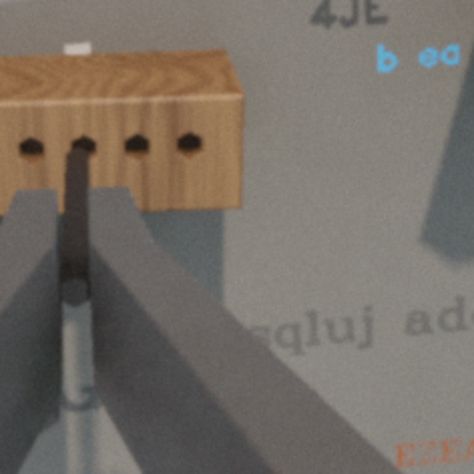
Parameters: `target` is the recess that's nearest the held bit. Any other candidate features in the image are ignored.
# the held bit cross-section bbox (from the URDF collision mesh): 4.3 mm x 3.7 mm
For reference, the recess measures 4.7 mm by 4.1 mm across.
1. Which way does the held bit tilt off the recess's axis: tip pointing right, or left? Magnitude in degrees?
0.3° right

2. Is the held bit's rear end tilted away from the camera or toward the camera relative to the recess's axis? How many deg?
0.1° toward

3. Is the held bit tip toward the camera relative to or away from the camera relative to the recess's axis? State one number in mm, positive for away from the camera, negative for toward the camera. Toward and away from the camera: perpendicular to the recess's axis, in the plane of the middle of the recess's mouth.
-1

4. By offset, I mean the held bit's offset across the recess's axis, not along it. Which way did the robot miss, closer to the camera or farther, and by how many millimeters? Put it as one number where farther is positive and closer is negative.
-1 mm

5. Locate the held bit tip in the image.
[77, 159]

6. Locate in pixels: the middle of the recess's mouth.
[84, 149]

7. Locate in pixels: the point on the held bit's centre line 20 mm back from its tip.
[76, 206]

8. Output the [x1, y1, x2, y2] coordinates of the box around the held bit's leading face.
[65, 146, 89, 171]

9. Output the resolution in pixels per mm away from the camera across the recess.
5.9

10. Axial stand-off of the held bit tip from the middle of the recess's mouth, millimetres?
7 mm

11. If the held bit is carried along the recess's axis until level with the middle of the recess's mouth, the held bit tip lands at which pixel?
[77, 145]
